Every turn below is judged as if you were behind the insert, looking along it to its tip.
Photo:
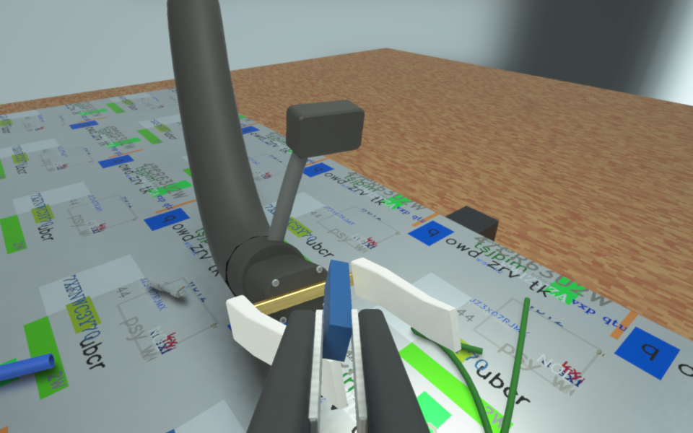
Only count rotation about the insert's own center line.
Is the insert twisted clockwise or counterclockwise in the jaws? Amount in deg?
12.5° clockwise
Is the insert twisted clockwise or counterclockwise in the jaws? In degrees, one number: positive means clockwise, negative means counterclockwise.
12.5
